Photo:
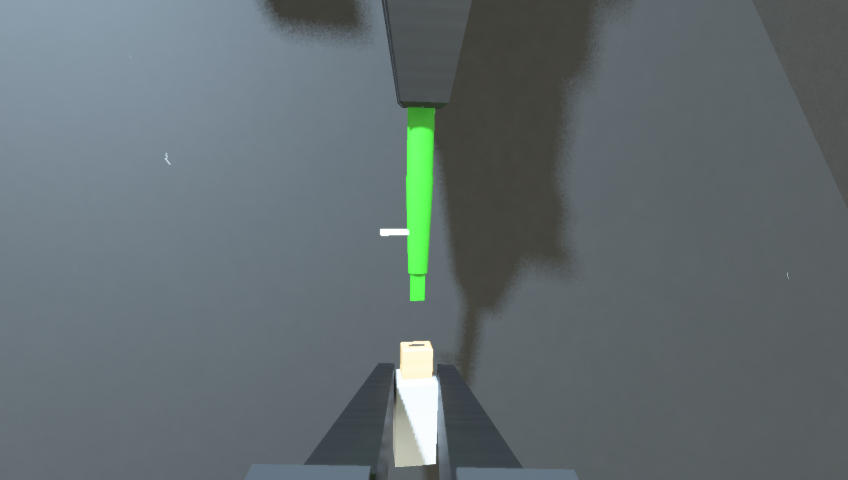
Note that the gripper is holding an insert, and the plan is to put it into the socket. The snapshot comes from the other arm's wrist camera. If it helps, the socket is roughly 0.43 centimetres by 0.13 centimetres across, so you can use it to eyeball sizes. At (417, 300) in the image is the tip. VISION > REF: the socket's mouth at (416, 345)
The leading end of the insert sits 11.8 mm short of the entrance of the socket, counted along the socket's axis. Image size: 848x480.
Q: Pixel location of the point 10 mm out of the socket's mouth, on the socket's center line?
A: (417, 308)
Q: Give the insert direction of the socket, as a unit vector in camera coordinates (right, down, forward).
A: [-0.03, 0.97, 0.25]
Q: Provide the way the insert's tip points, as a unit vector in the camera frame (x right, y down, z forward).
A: [-0.02, 0.97, 0.24]
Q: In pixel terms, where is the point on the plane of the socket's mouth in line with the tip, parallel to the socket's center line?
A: (416, 343)
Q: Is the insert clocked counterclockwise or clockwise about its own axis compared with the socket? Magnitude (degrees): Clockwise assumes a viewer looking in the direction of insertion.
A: Unclear from this view: somewhere between 13 deg clockwise and 19 deg counterclockwise. I'd look again from closer, or from another side.
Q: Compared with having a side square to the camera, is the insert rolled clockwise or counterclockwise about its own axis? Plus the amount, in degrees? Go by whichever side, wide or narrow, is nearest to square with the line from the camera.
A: Hard to tell from this view: somewhere between 8 deg clockwise and 23 deg counterclockwise. A closer look or another angle would help.
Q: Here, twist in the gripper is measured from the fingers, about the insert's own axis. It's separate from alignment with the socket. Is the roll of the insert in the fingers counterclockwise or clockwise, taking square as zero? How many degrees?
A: Unclear from this view: somewhere between 17 deg clockwise and 15 deg counterclockwise. I'd look again from closer, or from another side.
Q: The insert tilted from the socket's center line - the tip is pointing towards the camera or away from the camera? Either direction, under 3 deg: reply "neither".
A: neither
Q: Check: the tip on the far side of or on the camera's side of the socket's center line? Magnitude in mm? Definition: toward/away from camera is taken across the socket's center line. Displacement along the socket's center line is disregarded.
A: 1 mm to the far side
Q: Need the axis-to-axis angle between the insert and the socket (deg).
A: 0
